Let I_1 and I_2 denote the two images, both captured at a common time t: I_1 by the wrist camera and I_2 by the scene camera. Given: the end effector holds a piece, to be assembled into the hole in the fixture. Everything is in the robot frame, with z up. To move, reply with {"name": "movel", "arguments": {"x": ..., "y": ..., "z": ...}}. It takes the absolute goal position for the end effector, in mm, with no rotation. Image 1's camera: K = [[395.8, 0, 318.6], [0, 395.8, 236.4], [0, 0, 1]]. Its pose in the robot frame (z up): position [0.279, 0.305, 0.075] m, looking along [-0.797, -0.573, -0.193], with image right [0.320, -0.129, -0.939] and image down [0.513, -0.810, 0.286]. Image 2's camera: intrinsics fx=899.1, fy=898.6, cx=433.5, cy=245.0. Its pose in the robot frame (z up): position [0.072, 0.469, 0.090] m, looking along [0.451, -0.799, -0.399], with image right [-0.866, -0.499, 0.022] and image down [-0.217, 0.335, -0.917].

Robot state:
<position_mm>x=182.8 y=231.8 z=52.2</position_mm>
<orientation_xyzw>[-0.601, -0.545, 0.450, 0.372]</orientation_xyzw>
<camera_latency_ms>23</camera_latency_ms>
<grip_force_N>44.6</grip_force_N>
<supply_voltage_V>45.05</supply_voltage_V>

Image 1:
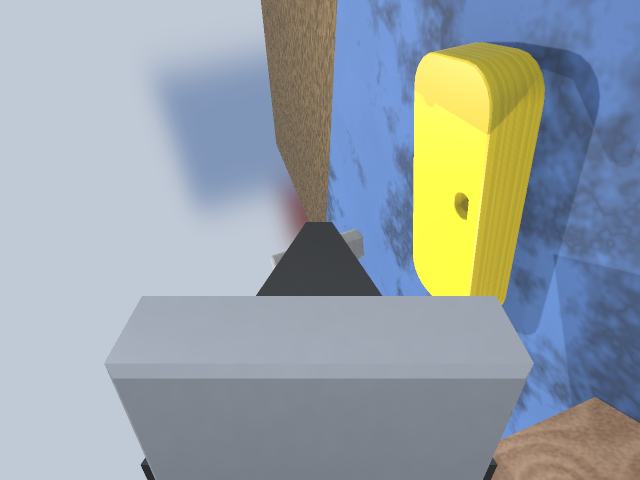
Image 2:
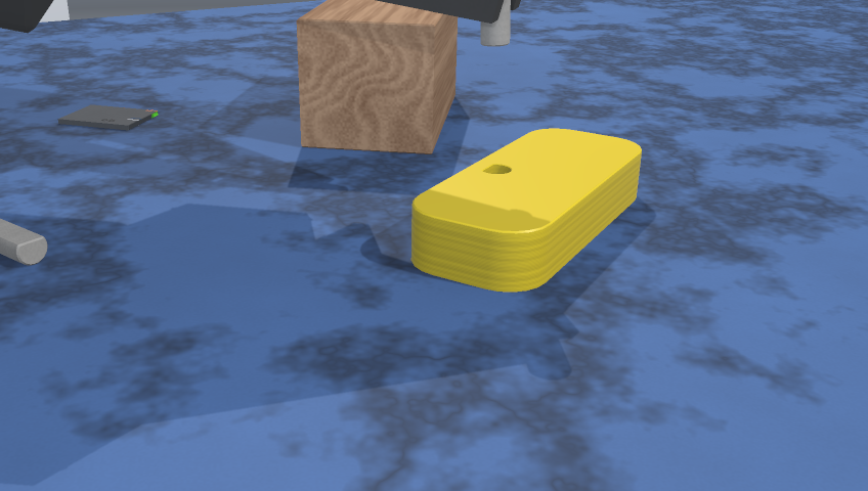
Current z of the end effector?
52.2 mm
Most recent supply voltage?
45.05 V
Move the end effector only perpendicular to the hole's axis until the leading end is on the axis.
{"name": "movel", "arguments": {"x": 180.3, "y": 231.6, "z": 52.2}}
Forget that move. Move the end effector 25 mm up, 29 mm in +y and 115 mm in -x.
{"name": "movel", "arguments": {"x": 67.8, "y": 260.8, "z": 77.2}}
